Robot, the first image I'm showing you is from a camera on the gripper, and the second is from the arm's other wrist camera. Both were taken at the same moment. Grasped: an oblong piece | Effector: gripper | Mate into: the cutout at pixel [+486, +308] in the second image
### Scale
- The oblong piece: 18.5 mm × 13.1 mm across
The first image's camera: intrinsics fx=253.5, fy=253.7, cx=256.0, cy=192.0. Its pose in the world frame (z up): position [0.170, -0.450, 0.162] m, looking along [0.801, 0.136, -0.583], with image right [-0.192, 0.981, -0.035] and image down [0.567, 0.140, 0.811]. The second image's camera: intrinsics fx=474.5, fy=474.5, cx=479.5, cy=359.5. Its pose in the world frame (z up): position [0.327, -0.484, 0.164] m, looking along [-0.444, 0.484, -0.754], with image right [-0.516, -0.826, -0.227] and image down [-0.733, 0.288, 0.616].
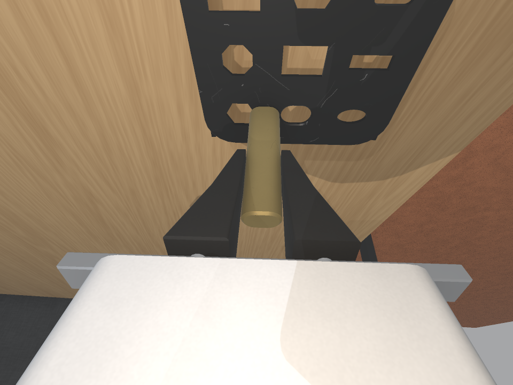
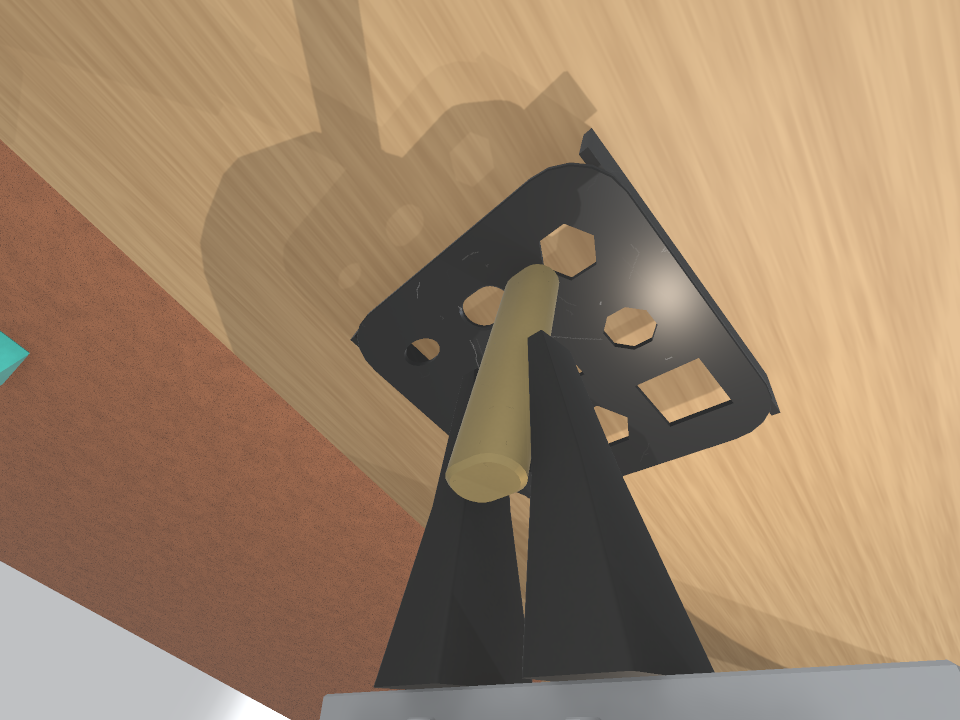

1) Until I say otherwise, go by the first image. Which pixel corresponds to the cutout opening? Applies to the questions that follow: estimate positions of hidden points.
(296, 115)
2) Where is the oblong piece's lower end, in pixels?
(264, 114)
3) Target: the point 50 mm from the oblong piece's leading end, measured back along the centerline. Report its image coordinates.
(262, 175)
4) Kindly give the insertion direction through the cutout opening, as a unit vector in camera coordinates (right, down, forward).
[0.04, -0.81, 0.58]
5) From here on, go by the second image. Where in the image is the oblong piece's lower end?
(532, 285)
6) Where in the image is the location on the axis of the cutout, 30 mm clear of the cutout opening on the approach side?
(464, 362)
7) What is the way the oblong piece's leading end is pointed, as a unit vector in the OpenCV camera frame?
[0.21, -0.63, 0.75]
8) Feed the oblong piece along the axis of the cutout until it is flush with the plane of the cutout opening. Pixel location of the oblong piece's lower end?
(532, 282)
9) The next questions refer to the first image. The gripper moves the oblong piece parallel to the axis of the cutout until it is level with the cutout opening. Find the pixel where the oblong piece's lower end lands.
(264, 113)
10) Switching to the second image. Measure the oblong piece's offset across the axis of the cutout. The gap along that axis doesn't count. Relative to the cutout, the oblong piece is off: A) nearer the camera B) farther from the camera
A
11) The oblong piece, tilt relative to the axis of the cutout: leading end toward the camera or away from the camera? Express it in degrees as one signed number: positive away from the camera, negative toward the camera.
-0.8
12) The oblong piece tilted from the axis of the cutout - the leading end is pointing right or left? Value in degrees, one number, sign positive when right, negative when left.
-1.4
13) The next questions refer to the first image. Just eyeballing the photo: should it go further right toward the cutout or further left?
It should go further right.
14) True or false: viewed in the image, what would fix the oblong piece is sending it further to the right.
True
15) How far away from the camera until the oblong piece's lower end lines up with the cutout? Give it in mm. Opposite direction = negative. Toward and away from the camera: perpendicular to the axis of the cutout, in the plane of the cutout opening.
4
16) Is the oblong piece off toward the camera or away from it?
toward
